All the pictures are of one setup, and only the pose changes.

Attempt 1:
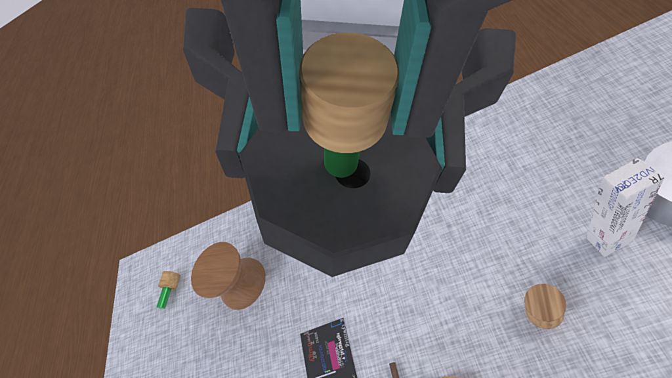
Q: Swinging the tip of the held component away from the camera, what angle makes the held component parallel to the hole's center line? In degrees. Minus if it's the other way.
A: -5
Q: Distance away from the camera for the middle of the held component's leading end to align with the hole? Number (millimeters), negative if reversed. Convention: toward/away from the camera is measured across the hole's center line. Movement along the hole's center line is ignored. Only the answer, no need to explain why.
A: -2.5
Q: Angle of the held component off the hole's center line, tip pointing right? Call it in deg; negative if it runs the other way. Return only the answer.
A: -1
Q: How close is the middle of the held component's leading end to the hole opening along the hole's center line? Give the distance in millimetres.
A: 0.7 mm

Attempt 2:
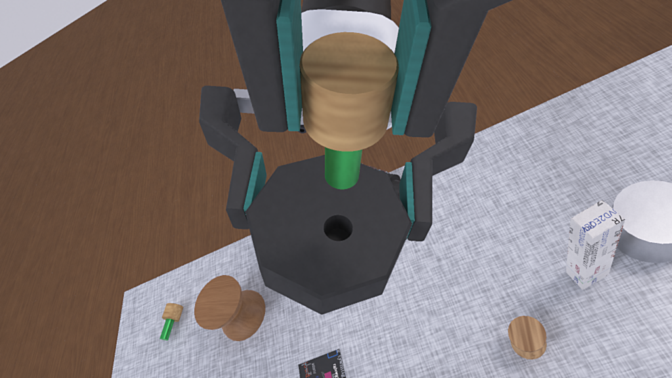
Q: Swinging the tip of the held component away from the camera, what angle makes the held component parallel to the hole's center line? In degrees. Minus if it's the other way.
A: 0
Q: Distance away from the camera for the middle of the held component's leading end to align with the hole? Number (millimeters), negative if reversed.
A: 0.0
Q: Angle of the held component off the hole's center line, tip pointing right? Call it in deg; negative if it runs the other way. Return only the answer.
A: 0
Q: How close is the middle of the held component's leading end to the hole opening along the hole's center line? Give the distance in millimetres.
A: 29.9 mm

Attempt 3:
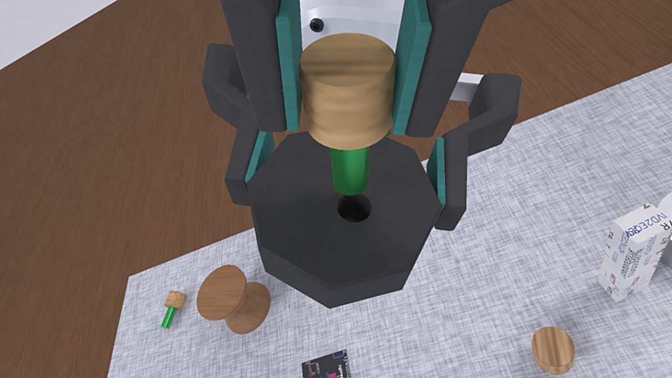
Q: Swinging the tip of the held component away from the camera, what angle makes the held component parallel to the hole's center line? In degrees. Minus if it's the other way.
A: 5
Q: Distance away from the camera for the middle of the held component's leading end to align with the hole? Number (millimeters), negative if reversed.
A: -2.5
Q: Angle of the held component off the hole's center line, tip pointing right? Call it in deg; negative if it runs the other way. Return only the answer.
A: 5
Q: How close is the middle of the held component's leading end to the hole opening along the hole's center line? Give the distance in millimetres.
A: 8.4 mm

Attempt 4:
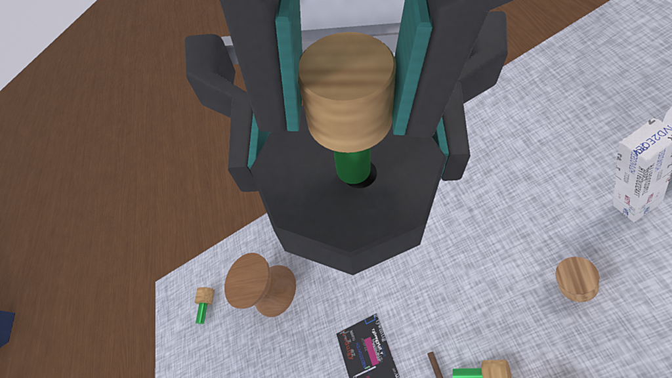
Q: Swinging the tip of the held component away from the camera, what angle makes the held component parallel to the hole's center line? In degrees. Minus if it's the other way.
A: 0
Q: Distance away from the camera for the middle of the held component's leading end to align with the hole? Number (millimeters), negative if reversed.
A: 1.1
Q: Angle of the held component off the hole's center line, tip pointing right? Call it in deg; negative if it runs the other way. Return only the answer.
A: 0
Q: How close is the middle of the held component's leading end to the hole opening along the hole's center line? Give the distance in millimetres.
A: 4.1 mm

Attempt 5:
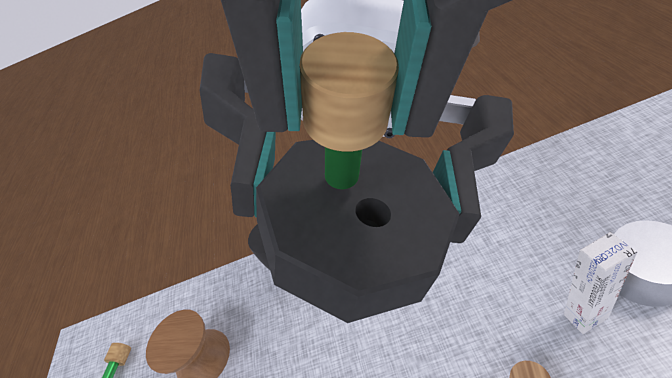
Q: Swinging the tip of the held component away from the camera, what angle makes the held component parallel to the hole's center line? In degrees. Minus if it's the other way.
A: -9
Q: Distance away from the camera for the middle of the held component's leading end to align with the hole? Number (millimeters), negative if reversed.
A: -5.4
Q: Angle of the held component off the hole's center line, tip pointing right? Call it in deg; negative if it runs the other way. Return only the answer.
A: 4
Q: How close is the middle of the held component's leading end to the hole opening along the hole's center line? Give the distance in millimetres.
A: 4.9 mm

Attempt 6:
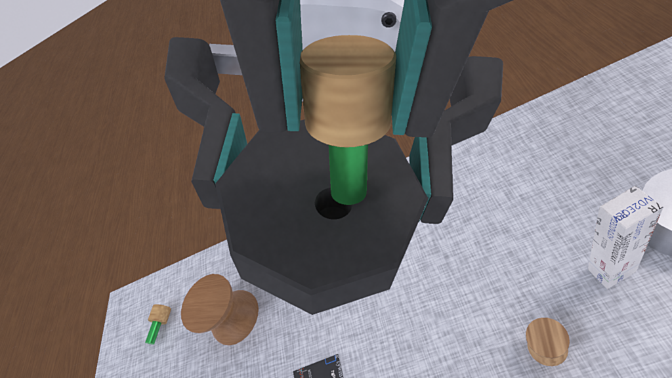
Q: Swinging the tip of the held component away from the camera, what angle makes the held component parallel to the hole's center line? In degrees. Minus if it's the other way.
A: 13
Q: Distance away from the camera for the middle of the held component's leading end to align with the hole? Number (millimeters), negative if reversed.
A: -2.7
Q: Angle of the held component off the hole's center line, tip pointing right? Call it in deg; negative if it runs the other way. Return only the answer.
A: 4
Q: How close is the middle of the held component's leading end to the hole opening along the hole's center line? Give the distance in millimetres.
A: 1.4 mm

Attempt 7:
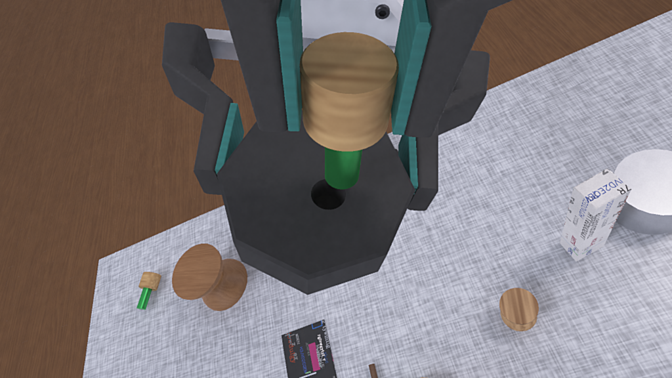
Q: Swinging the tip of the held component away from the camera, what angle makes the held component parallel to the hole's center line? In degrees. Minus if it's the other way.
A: 4
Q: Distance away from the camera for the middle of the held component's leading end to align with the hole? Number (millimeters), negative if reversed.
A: -2.9
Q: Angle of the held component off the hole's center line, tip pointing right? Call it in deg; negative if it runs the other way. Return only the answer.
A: 3
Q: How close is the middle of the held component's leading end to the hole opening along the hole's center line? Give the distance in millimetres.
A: 6.3 mm

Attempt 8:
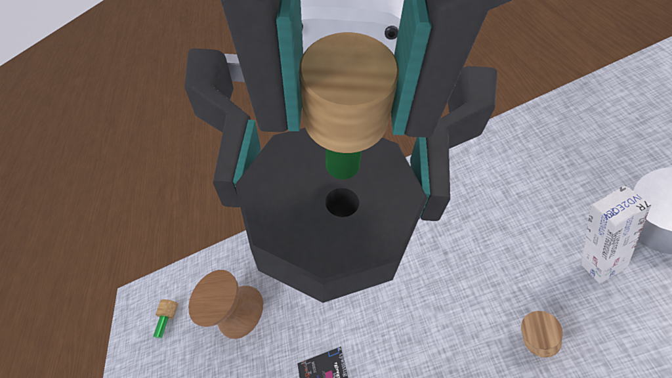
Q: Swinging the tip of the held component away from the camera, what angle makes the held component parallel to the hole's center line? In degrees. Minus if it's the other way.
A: -8
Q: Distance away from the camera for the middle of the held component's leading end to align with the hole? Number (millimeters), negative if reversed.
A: -5.6
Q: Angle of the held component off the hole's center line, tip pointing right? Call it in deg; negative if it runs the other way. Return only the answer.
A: 0
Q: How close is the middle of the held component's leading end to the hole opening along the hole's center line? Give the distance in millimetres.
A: 10.3 mm
